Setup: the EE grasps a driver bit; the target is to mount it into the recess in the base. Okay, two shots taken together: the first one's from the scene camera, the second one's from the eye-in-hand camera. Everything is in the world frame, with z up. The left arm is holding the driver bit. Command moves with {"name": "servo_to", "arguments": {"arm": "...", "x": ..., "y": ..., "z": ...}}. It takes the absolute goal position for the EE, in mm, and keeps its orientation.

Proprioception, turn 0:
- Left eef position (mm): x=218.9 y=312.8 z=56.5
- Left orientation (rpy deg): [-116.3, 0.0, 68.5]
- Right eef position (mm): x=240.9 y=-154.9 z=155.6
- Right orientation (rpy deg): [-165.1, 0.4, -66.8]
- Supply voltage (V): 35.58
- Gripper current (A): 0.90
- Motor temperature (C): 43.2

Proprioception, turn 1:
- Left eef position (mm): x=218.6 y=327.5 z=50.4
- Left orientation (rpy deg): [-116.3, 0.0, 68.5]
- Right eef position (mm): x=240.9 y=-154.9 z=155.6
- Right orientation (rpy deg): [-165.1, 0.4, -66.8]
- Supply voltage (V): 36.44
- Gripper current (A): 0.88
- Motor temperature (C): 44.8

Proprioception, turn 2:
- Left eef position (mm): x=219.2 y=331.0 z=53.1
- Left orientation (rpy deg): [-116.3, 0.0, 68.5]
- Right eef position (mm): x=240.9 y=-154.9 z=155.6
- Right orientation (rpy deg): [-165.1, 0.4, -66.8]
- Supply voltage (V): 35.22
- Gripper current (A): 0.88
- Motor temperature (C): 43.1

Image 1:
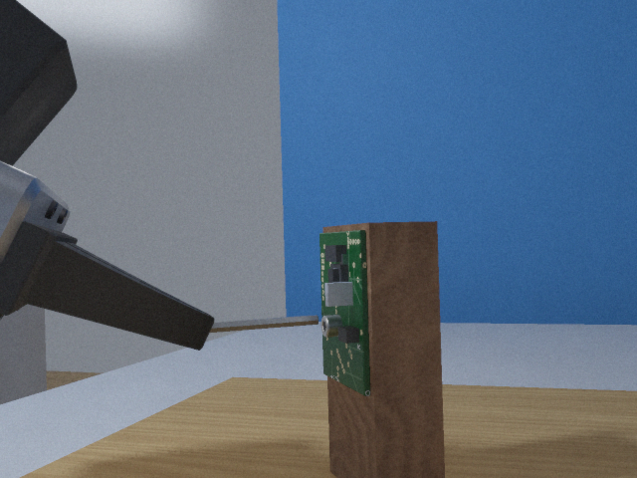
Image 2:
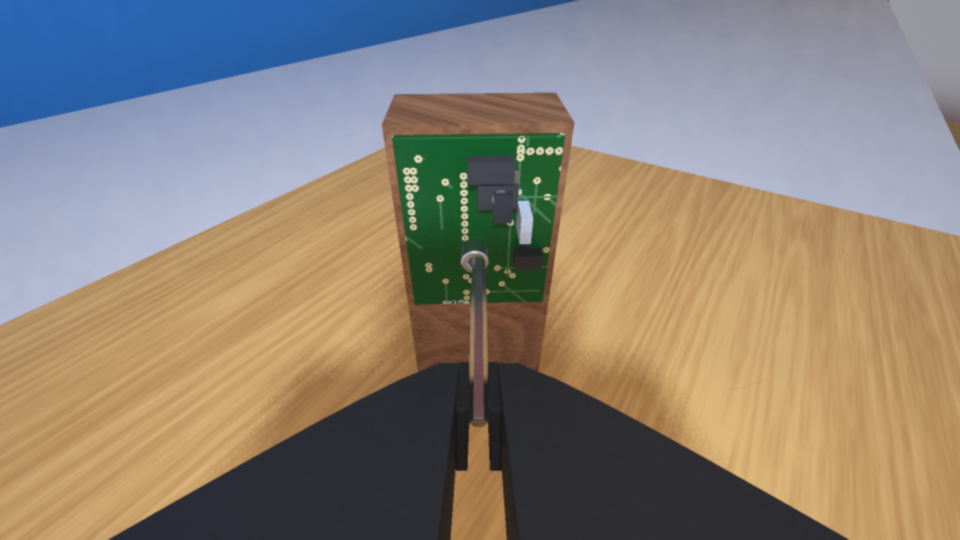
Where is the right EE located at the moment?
x=240.9 y=-154.9 z=155.6
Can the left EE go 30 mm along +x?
{"name": "servo_to", "arguments": {"arm": "left", "x": 249.2, "y": 331.0, "z": 53.1}}
